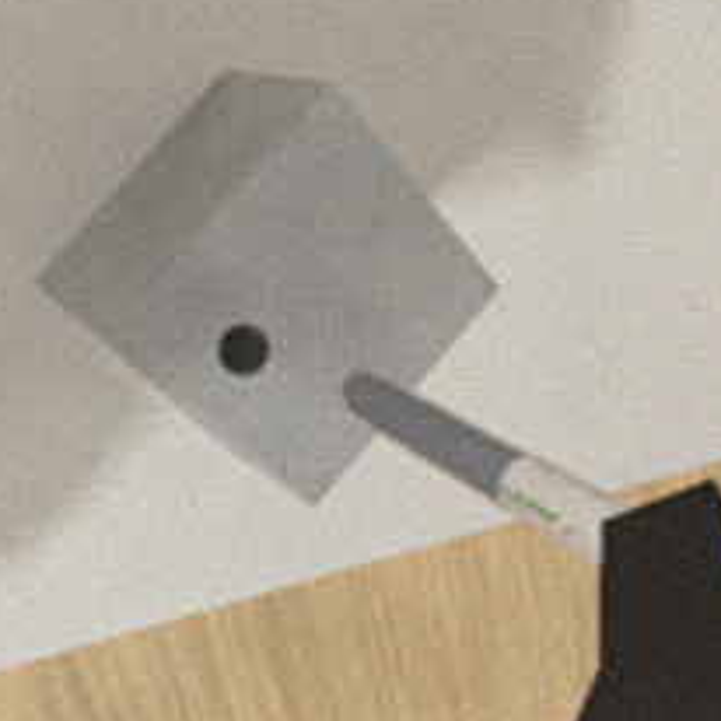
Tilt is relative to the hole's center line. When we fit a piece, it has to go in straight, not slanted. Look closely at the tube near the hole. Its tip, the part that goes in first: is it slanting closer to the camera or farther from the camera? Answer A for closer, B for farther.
A

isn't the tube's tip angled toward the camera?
yes

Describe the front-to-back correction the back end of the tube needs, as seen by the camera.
Leaning toward the camera

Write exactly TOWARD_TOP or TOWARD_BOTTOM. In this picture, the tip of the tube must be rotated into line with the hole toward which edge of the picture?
TOWARD_BOTTOM

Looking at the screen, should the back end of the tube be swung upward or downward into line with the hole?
upward

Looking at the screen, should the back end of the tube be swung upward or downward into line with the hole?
upward

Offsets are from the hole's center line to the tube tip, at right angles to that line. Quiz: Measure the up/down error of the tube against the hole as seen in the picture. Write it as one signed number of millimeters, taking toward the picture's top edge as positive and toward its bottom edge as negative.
+2.6 mm

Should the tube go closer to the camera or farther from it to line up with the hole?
Closer
